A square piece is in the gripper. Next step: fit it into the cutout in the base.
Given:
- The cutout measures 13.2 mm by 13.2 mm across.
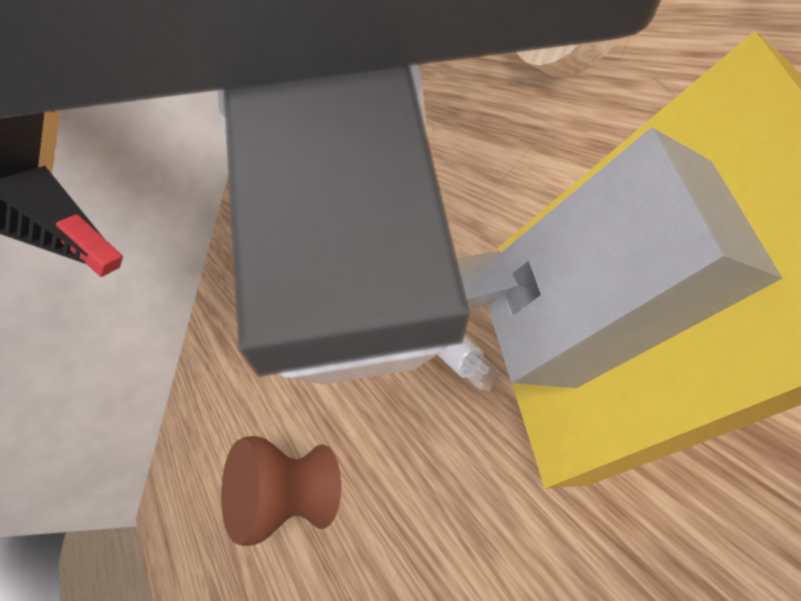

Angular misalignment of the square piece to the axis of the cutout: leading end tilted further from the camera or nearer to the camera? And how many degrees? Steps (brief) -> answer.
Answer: Leading end at (495, 277)
10 mm back along its center line: (476, 282)
If it were straight, that would be at (473, 272)
The difference has a component of 3.9 px nearer to the camera
At about 2.14 px/mm, that's 3.9 / 2.14 = 1.8 mm
Its rear end leans asin(1.8 / 10) = 10° that way, so its leading end points further from the camera
Answer: further, 10°
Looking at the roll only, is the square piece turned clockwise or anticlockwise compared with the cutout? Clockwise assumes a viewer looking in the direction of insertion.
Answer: clockwise
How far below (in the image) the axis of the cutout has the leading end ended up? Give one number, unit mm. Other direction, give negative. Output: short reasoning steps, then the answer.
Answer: Leading end at (495, 277), cutout at (519, 287)
Gap along the axis ≈ 9.8 mm
Pushed straight in, it lands at (516, 282)
Its miss has a component of 5.0 px toward the top of the picture
Scale that way ≈ 3.02 px/mm
Offset = 5.0 / 3.02 = 1.7 mm
Answer: -1.7
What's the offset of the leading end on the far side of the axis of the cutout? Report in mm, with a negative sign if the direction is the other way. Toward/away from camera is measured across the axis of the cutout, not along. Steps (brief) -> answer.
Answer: Leading end at (495, 277), cutout at (519, 287)
Gap along the axis ≈ 9.8 mm
Pushed straight in, it lands at (516, 282)
Its miss has a component of 3.5 px further from the camera
Scale that way ≈ 2.2 px/mm
Offset = 3.5 / 2.2 = 1.6 mm
Answer: 1.6
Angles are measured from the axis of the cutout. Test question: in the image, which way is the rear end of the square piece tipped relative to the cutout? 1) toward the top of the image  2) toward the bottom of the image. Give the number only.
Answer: 2
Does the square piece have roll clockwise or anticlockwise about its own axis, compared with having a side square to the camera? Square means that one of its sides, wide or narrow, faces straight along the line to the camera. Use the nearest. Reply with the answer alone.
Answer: anticlockwise
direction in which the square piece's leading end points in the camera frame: [0.72, -0.18, 0.67]
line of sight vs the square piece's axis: 38°
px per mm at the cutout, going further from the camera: 2.2
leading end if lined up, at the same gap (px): (498, 283)
